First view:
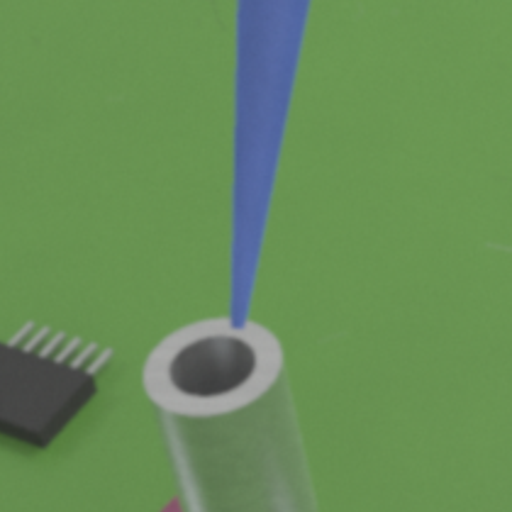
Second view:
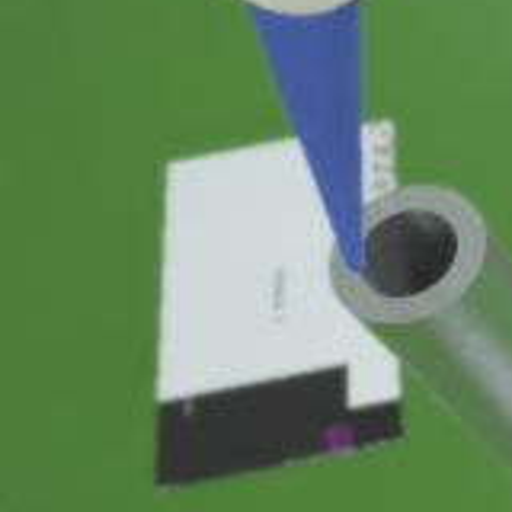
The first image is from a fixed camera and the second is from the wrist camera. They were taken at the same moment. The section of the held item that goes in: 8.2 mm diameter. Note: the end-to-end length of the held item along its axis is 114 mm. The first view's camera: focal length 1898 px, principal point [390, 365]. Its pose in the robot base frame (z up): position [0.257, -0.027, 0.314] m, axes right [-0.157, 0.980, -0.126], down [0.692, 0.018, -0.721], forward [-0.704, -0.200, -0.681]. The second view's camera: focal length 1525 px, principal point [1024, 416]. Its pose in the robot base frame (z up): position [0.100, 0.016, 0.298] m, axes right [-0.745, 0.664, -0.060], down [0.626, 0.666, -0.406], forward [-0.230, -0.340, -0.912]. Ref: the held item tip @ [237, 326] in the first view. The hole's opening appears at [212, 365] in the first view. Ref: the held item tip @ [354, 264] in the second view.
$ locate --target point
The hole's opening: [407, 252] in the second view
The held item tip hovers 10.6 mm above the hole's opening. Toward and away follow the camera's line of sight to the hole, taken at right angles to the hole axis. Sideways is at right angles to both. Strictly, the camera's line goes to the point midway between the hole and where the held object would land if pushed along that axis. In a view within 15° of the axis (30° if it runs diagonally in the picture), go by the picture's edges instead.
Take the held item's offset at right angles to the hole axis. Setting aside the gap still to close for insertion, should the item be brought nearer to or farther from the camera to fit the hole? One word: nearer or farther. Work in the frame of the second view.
farther

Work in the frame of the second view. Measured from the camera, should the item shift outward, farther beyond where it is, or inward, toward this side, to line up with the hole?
Outward

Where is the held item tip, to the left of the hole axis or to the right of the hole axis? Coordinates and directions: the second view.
left

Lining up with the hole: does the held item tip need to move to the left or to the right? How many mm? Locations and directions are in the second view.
right, 4.6 mm
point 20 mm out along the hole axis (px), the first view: [178, 237]
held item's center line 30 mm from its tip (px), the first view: [264, 79]
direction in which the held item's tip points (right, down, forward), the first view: [-0.13, 0.86, 0.49]
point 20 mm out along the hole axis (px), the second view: [315, 144]
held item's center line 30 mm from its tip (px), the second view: [319, 79]
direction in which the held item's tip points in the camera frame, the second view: [-0.29, 0.41, 0.87]
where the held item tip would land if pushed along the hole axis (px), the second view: [402, 315]
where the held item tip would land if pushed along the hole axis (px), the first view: [254, 392]

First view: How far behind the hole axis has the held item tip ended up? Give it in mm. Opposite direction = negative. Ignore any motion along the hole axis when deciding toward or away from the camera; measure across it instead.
-6.4

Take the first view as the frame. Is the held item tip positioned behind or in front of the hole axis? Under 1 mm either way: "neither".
in front
